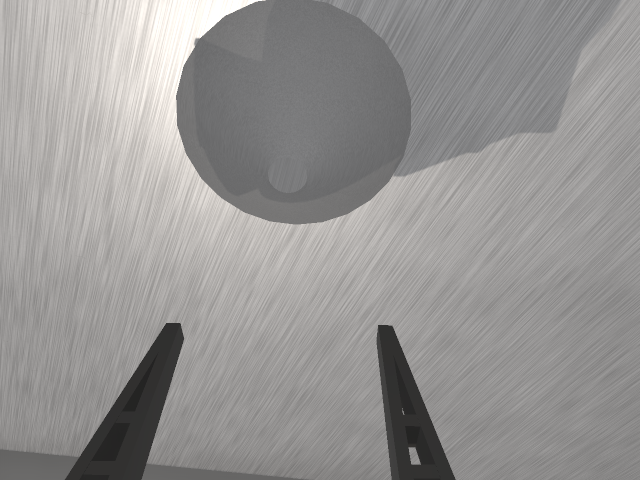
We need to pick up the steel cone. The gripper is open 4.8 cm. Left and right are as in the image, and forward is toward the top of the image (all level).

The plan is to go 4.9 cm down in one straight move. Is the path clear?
Yes.
